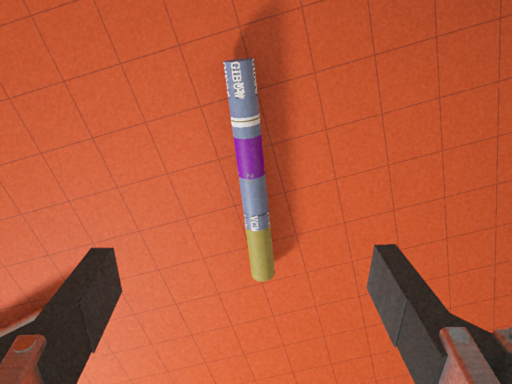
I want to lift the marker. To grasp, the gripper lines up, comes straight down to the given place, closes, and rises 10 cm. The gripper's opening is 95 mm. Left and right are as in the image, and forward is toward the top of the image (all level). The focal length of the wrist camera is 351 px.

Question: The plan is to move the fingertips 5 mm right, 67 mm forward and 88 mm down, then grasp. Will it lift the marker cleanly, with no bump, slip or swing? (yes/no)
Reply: yes
